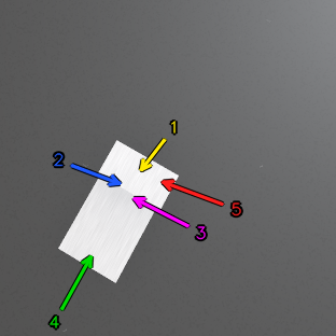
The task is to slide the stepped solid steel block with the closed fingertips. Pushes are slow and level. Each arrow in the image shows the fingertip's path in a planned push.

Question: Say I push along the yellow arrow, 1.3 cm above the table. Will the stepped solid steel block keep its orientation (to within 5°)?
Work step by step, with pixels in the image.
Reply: The push goes from [164, 140] to [141, 169].
In the image, it goes mostly down.
The center of mass is at [125, 195].
The push's line passes through the center of mass.
Pushing down, through the center of mass, slides it with almost no turn.
Answer: Yes
